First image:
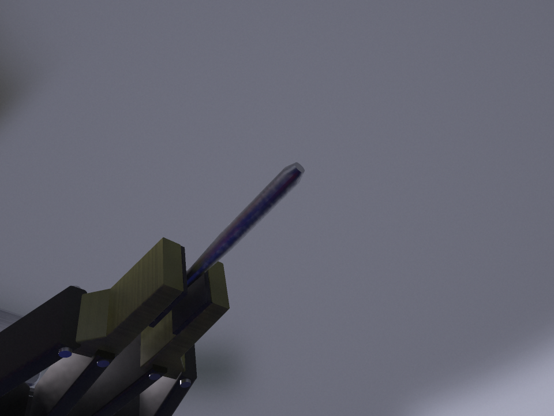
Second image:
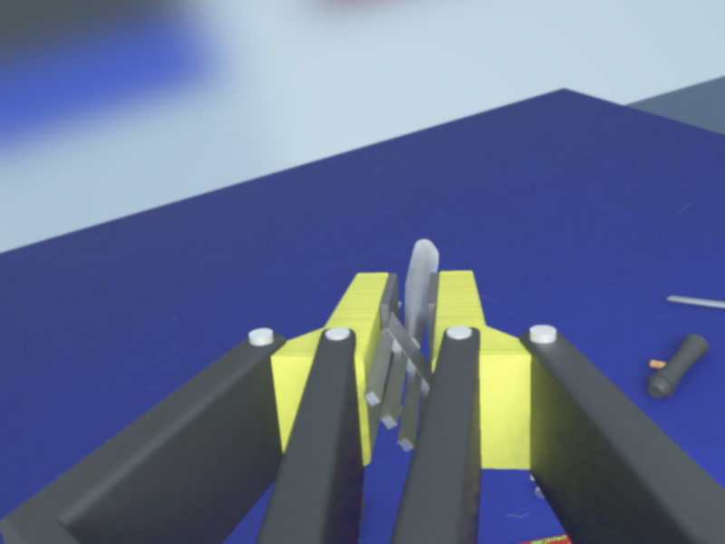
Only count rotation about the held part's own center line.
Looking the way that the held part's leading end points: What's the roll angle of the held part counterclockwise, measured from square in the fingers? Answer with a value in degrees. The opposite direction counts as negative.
31

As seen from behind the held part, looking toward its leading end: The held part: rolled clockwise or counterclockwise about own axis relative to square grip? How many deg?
31 deg counterclockwise

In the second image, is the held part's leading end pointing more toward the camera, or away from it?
Away

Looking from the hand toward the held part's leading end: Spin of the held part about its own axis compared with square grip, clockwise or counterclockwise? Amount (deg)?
31 deg counterclockwise

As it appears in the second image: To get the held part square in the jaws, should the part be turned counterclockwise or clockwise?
Clockwise
